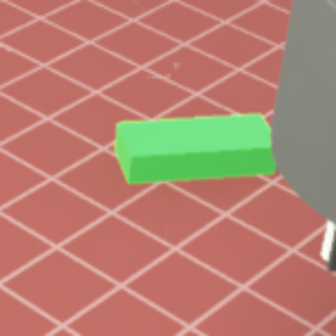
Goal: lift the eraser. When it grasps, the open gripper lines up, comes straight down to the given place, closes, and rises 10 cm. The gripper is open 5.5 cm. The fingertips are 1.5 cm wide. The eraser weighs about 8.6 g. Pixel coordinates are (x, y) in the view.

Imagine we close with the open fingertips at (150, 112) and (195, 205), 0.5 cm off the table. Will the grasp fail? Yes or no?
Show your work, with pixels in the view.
Way in: clear.
The fingers overlap it by 0.6 cm from their tips.
Width at the pads: 1.9 cm
Once gripped, the pads press on it head-on.
Weight: about 8.6 g
Center of mass: (196, 148), 0.9 cm horizontally from the middle of where it's gripped
The pads can hold that.
Answer: No
